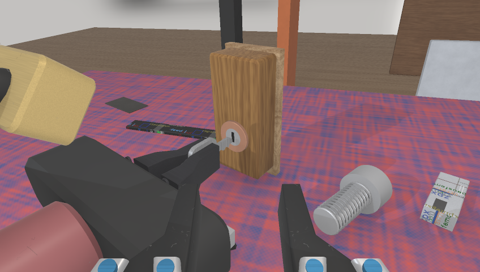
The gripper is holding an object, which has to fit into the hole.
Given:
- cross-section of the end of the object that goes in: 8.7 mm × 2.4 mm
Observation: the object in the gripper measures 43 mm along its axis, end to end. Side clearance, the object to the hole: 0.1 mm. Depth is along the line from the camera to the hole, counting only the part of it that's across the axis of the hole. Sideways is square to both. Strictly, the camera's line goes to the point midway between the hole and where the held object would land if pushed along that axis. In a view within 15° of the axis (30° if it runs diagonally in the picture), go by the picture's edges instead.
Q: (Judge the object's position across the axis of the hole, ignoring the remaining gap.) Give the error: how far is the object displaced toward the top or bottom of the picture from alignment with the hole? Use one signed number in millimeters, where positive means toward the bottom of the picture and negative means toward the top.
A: +1.3 mm
